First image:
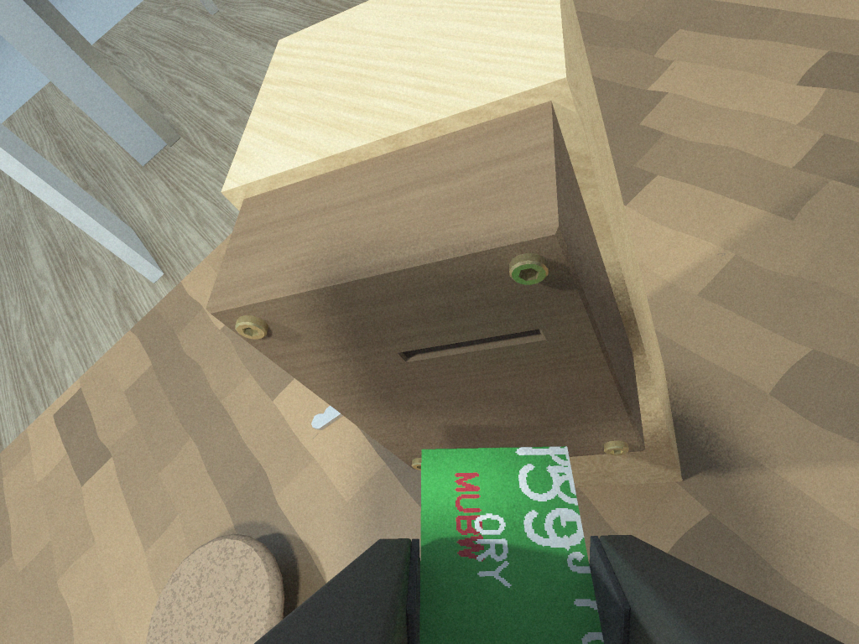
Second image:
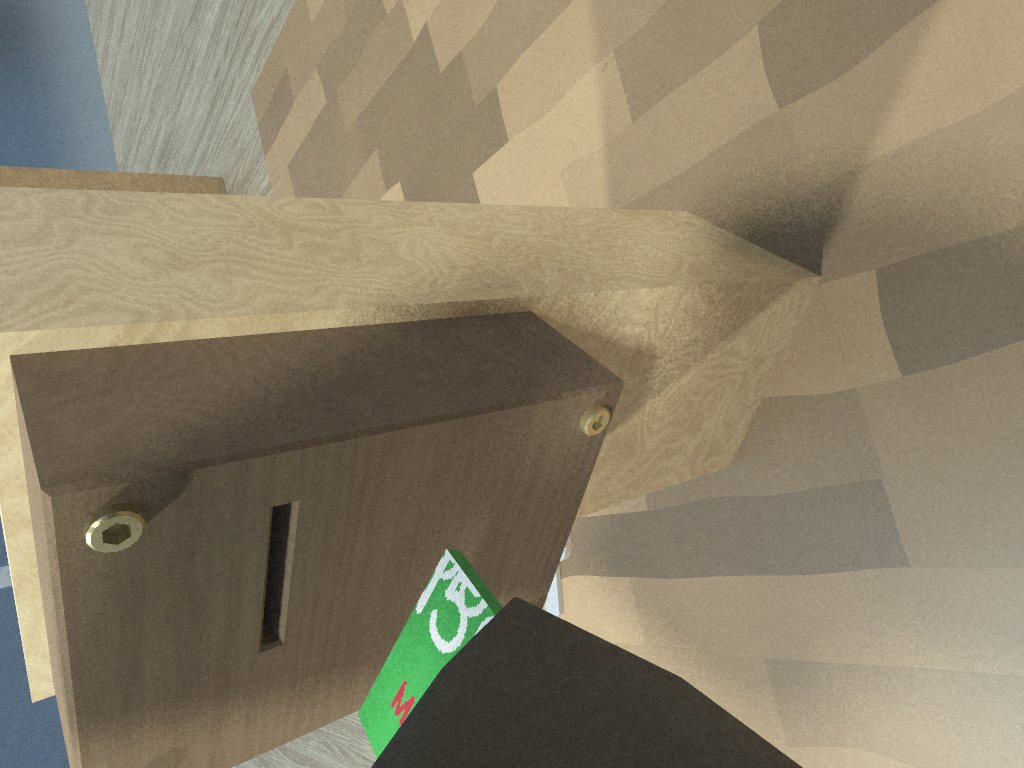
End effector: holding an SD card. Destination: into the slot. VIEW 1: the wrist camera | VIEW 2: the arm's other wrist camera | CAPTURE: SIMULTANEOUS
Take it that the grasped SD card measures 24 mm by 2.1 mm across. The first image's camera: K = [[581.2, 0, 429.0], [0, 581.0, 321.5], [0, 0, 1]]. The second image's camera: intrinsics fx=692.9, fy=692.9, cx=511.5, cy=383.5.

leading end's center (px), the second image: [407, 632]
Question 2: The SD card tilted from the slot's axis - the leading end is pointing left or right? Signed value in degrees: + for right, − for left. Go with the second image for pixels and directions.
3.2
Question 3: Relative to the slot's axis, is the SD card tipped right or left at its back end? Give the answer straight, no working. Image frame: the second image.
left
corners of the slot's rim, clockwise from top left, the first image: [401, 353], [538, 331], [542, 338], [407, 360]
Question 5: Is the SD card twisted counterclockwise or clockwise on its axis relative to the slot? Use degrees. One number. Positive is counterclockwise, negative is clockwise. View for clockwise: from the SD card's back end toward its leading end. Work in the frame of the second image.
-22.3
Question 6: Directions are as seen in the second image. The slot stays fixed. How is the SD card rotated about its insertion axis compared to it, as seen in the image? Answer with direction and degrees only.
clockwise 22.3 degrees
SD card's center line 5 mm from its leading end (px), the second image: [424, 661]
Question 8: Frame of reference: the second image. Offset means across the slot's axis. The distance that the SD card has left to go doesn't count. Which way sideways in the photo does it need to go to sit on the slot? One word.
left
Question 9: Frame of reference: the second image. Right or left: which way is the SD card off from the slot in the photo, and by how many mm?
Right, 10 mm
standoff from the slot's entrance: 14 mm
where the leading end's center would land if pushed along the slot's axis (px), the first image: [495, 374]
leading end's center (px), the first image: [493, 450]
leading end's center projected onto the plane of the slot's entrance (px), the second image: [356, 552]
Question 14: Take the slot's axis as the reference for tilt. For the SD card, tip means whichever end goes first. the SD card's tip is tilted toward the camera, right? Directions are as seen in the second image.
no
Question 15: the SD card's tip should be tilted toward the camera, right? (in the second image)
yes
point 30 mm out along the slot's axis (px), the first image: [460, 531]
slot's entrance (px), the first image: [469, 346]
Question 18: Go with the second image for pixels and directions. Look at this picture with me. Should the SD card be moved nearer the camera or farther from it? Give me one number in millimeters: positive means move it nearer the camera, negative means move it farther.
+4 mm
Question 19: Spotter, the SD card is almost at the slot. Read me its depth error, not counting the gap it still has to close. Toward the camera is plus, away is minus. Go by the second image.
-4 mm
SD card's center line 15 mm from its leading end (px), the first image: [501, 539]
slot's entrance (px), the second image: [277, 581]
